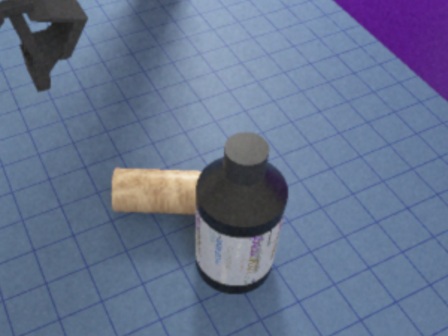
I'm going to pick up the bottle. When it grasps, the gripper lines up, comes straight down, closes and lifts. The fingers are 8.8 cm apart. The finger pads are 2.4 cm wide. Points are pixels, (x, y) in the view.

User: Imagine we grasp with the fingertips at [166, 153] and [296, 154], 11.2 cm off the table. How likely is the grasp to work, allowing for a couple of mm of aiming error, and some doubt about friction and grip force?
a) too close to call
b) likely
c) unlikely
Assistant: a
